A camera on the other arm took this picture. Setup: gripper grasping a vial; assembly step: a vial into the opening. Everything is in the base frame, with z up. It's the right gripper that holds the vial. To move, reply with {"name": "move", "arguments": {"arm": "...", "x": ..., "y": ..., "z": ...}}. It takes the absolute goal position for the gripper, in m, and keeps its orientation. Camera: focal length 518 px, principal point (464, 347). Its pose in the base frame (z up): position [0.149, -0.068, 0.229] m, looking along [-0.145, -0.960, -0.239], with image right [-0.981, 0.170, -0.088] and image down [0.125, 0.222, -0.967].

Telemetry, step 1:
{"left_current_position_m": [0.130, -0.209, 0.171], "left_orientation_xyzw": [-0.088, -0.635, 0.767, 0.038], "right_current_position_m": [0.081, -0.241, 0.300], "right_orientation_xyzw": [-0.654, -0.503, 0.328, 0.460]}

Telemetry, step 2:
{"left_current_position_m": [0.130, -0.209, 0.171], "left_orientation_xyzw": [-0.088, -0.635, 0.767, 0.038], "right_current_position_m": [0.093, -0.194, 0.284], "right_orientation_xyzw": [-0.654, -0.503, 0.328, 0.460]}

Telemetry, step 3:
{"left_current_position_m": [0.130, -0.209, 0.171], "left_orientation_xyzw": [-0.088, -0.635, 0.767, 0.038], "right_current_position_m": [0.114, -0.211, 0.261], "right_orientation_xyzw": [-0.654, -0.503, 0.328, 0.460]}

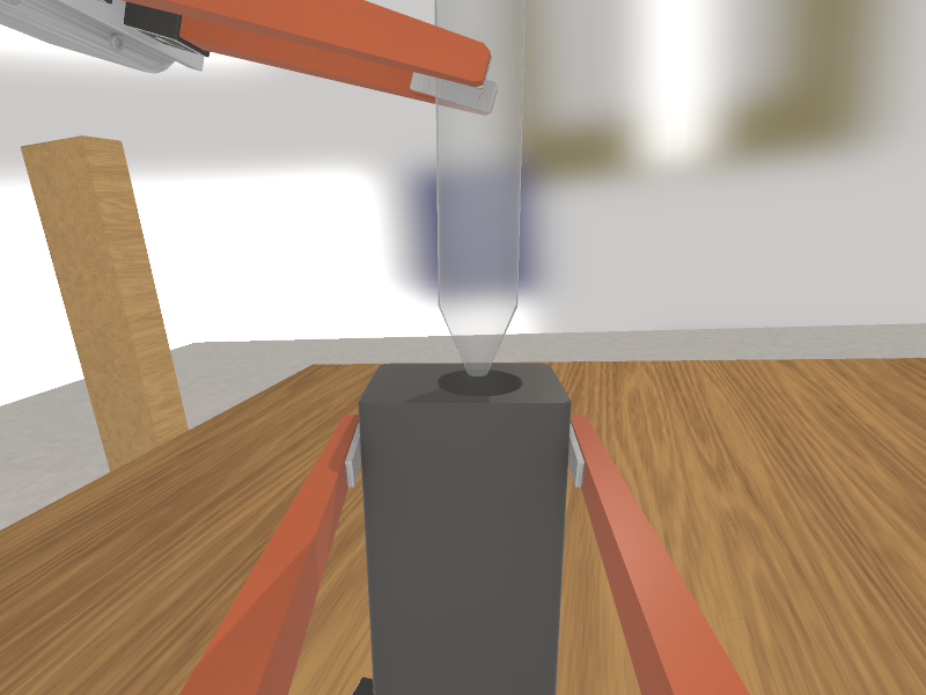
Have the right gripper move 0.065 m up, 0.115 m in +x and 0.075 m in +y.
{"name": "move", "arguments": {"arm": "right", "x": 0.229, "y": -0.136, "z": 0.326}}

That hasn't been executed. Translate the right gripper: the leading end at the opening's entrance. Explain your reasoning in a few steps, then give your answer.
Now at [0.114, -0.211, 0.261]
Move by [0.000, 0.003, -0.002]
x: 0.114 + 0.000 = 0.114
y: -0.211 + 0.003 = -0.208
z: 0.261 - 0.002 = 0.259
Final answer: {"name": "move", "arguments": {"arm": "right", "x": 0.114, "y": -0.208, "z": 0.259}}
